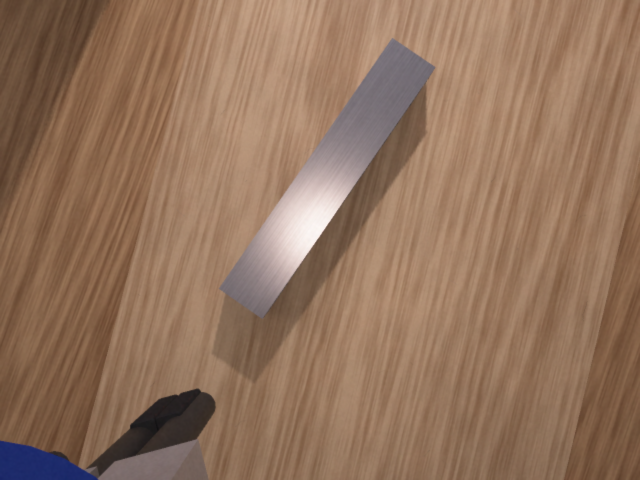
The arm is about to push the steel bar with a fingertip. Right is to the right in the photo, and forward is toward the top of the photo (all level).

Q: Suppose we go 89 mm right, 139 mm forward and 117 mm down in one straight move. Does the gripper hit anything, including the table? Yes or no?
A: Yes
